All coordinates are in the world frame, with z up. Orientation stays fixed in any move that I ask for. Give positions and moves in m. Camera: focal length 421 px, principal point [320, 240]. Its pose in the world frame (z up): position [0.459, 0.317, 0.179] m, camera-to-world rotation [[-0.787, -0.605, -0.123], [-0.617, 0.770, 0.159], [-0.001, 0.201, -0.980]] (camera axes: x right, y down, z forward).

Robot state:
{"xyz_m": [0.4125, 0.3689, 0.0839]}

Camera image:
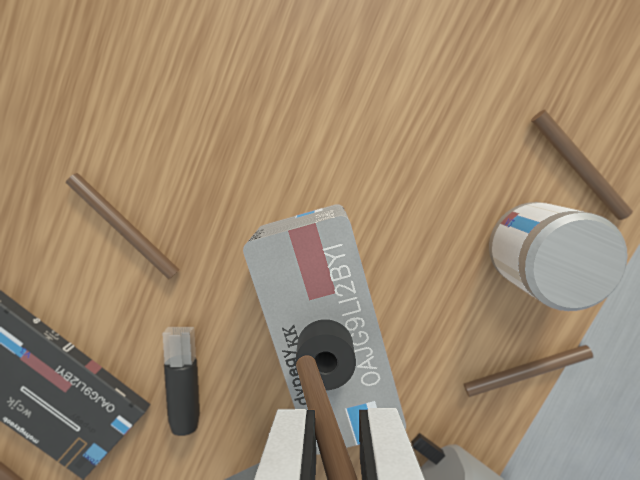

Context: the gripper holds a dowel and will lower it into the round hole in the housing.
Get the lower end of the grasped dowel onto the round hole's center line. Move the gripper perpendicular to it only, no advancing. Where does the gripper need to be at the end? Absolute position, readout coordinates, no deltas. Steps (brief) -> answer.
Now at [0.4125, 0.3689, 0.0839]
Move by [-0.0076, -0.0006, 0.0000]
x: 0.4125 - 0.0076 = 0.4049
y: 0.3689 - 0.0006 = 0.3683
z: 0.0839 + 0.0000 = 0.0839
So: [0.4049, 0.3683, 0.0839]
